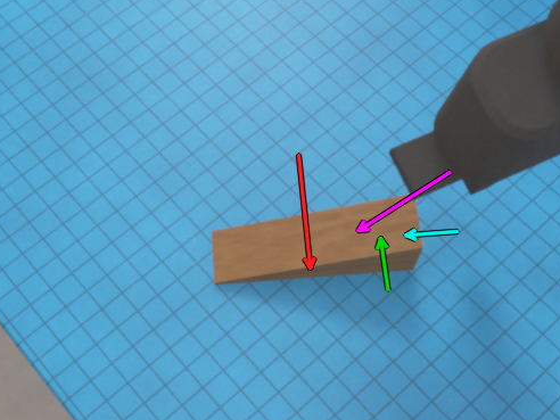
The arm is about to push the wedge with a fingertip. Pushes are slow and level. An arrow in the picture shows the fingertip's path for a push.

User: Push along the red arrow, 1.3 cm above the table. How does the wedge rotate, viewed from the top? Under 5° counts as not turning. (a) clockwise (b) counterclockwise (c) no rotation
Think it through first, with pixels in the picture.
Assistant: The push goes from [298, 155] to [310, 268].
In the picture, it goes mostly down.
The center of mass is at [339, 241].
The push's line passes left of the center of mass.
Pushing down, left of the center of mass, turns it counterclockwise.
Answer: b
